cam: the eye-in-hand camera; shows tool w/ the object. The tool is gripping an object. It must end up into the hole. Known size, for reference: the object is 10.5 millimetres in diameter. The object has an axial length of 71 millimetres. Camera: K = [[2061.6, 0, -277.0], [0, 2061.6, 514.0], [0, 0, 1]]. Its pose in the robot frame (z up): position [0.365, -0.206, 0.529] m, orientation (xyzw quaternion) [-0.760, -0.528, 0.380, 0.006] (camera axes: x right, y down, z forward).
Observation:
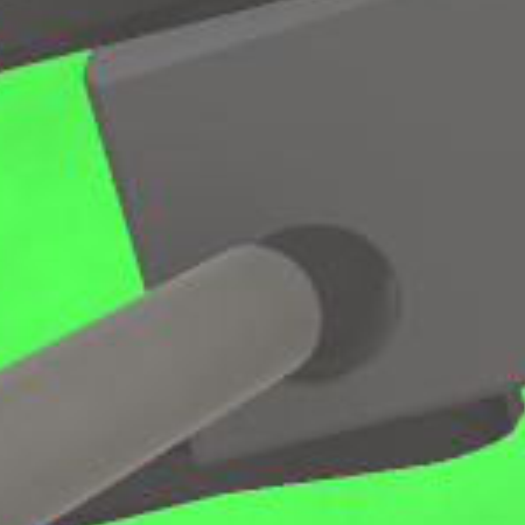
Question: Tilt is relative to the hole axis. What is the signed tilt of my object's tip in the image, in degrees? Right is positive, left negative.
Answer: 28°
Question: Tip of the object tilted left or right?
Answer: Right
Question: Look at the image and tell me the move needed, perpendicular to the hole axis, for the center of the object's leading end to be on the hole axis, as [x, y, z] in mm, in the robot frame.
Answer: [1.4, 3.4, -1.9]
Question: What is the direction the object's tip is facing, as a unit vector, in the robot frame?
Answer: [-0.56, 0.41, -0.72]
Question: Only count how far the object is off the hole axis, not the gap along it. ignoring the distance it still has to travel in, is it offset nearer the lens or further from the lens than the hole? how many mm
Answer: nearer the lens, 1 mm
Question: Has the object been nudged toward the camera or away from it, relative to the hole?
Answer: Toward it
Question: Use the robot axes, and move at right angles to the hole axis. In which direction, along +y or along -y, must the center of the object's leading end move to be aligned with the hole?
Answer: +y
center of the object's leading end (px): (257, 312)
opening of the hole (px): (311, 306)
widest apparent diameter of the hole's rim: 168 px
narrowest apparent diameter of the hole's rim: 154 px
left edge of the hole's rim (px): (228, 313)
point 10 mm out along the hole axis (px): (315, 346)
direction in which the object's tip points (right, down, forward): [0.65, -0.34, 0.68]
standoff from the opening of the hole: 3 mm
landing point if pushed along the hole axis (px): (256, 302)
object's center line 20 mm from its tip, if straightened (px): (258, 398)
